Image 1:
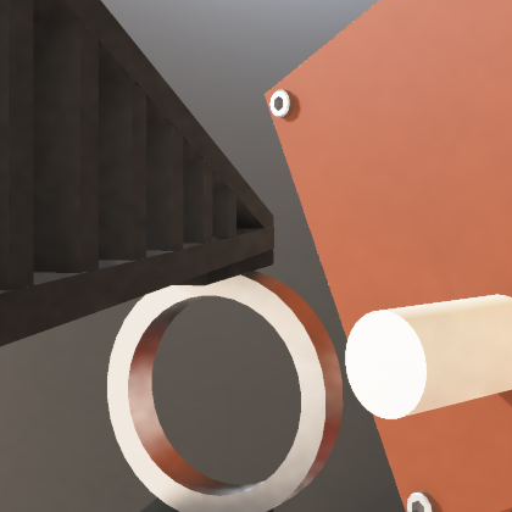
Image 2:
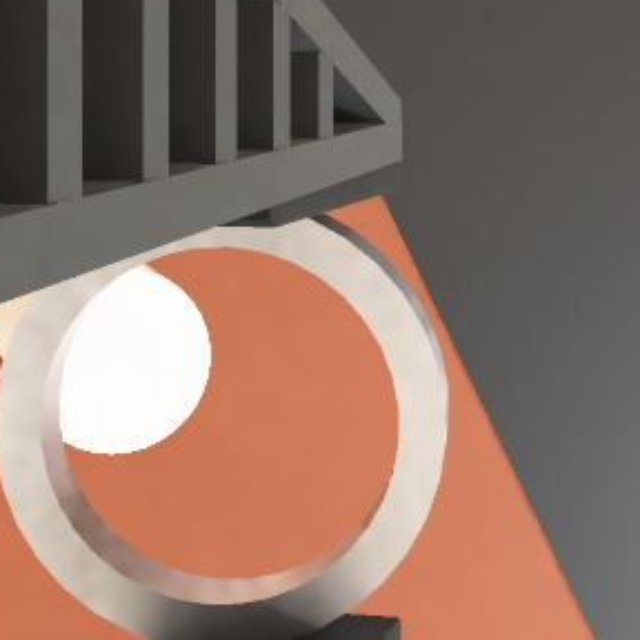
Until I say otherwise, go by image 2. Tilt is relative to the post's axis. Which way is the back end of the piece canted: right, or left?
It's canted left.
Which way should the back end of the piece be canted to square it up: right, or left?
It should be canted right.
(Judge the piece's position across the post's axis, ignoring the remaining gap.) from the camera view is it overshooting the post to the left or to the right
to the right
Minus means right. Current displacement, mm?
-4.6 mm
